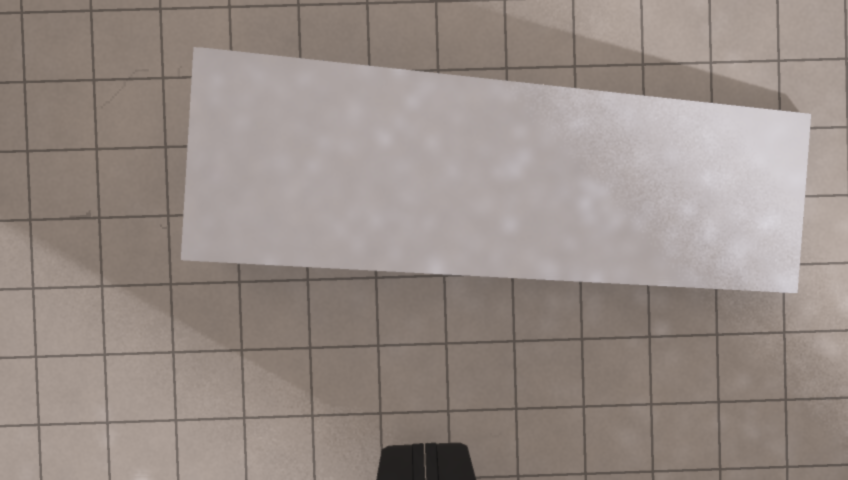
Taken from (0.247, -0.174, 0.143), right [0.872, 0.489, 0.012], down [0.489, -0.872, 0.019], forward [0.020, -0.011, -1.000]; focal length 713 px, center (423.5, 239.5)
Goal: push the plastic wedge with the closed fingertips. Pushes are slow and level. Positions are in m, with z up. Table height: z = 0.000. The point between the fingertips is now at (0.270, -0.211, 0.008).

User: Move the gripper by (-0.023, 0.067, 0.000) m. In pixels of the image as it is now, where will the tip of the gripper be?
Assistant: (493, 87)

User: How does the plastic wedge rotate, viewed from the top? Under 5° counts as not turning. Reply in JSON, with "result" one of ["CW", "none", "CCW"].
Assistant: {"result": "CCW"}
